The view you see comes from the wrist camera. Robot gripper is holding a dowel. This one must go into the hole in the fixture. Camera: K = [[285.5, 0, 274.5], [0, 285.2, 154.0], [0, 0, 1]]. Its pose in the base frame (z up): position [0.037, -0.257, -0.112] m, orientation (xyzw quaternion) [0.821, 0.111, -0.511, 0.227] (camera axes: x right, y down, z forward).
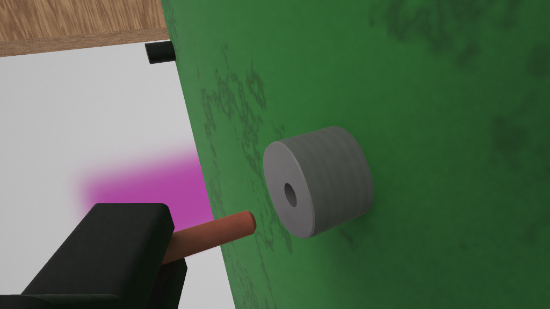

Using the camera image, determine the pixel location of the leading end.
x=253, y=220
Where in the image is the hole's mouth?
x=290, y=195
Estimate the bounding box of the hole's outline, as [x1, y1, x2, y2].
[284, 182, 296, 207]
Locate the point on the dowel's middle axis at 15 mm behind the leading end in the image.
x=196, y=239
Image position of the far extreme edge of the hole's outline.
x=286, y=196
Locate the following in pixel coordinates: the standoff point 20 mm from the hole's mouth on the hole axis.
x=219, y=220
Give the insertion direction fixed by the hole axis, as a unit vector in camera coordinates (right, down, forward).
[0.89, -0.26, 0.37]
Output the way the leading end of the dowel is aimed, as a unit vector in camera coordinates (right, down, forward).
[0.90, -0.21, 0.38]
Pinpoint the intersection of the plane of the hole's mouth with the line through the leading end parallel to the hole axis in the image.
x=291, y=206
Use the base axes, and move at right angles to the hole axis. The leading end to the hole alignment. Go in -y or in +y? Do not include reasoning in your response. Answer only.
+y
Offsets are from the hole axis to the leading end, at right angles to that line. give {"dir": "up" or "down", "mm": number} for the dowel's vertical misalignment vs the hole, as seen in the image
{"dir": "down", "mm": 3}
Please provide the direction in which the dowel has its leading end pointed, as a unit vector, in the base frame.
[0.02, -0.04, -1.00]
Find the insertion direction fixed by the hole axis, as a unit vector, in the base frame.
[0.00, 0.00, -1.00]
